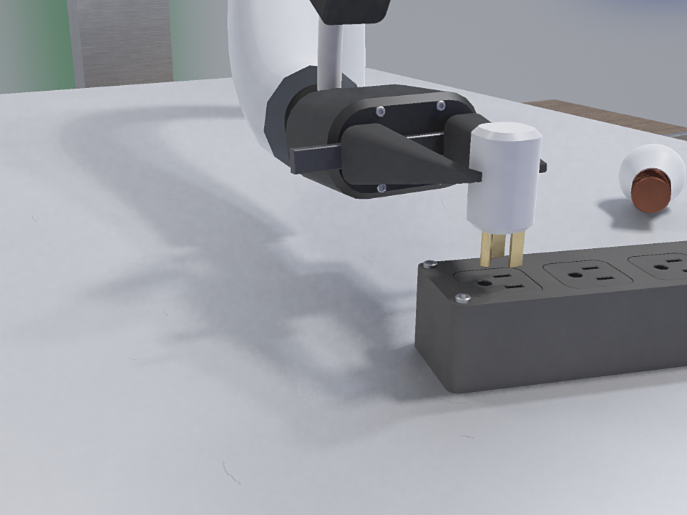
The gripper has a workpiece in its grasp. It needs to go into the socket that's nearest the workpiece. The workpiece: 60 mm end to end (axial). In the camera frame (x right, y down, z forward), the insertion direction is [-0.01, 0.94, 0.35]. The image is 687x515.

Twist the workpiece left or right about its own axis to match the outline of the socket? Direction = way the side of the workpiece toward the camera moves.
Left

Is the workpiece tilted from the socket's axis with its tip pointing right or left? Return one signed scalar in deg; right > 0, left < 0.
0

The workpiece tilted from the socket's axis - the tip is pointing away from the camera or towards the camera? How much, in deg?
0°
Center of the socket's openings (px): (496, 281)
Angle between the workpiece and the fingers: 94°
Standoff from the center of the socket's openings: 8.4 mm
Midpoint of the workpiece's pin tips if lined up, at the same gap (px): (498, 263)
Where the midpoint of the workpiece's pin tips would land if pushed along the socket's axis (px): (494, 281)
